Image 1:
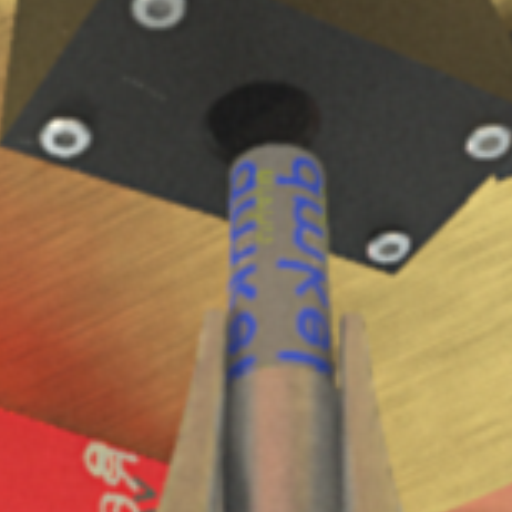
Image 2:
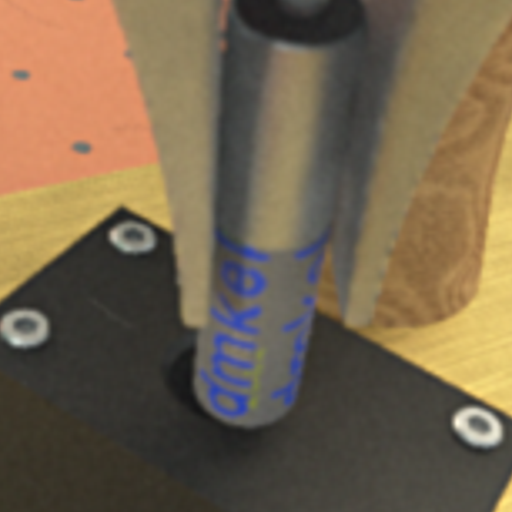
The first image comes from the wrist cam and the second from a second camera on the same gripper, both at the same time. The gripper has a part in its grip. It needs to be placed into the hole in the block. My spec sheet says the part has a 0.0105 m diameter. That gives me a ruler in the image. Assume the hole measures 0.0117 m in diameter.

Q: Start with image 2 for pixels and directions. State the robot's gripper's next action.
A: Tilt the part's back end 5 deg right and 6 deg away from the camera, pivoting on its tip. Move the part 0.25 cm left and 0.38 cm away from the camera. Then push it straight in.
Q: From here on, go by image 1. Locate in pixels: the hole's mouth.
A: [261, 126]
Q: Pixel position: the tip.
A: [277, 172]
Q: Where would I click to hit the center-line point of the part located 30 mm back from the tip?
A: [282, 454]
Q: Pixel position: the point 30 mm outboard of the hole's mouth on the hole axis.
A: [301, 379]
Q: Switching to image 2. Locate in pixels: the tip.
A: [245, 386]
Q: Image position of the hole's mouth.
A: [224, 374]
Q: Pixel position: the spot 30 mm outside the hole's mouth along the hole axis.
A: [288, 143]
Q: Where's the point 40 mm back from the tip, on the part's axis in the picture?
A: [292, 52]
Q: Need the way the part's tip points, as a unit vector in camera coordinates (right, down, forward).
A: [-0.04, 0.66, 0.75]
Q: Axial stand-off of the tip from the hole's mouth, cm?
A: 0.30 cm
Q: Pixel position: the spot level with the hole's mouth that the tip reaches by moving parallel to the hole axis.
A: [239, 405]
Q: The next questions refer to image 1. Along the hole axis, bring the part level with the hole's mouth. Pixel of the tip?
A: [273, 151]
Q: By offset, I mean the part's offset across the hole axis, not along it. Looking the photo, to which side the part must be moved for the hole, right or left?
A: Left
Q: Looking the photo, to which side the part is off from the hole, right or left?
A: Right
